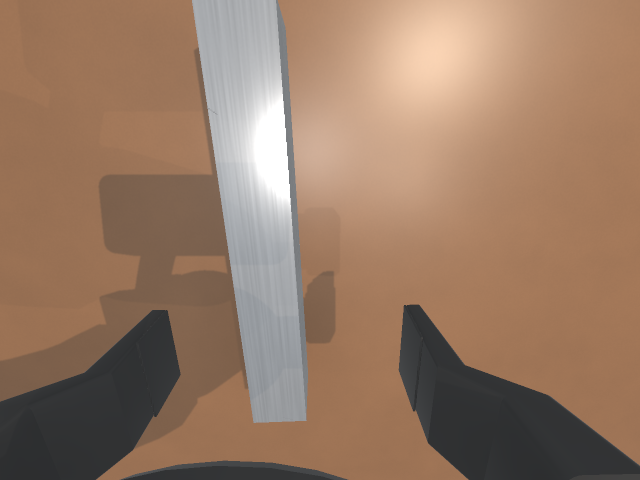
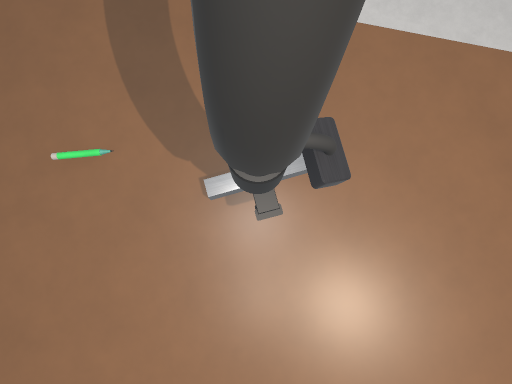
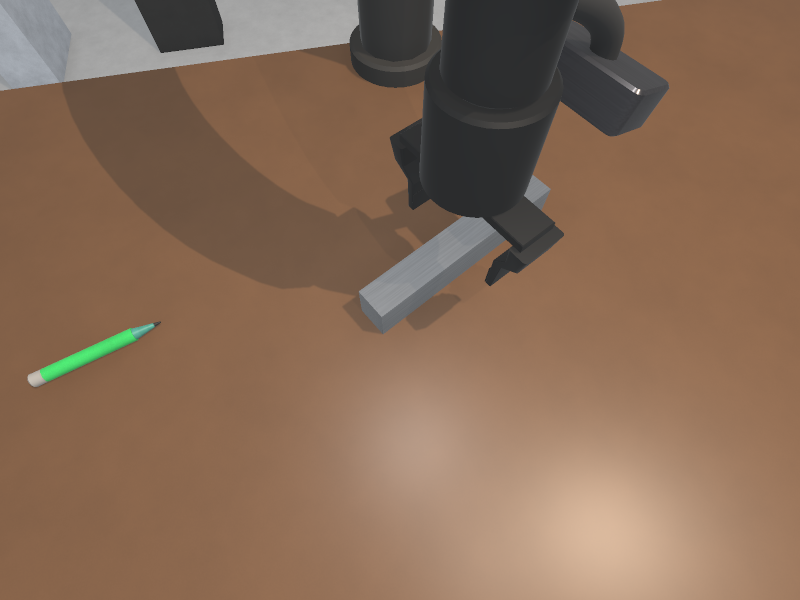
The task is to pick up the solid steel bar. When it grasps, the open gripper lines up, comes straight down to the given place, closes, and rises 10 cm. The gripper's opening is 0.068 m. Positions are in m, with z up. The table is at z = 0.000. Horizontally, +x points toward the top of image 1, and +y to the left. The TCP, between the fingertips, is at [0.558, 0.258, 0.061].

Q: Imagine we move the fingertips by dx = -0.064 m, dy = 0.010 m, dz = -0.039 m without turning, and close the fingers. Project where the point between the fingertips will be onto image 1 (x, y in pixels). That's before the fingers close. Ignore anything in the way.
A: [280, 399]

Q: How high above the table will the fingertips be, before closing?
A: 0.021 m

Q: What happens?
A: It swings in the fingers, since they grip too far from its center of mass.

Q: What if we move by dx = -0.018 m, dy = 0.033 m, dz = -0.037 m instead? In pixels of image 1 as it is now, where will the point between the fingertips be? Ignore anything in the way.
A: [221, 322]

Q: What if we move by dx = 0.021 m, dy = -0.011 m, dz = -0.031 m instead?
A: [322, 242]
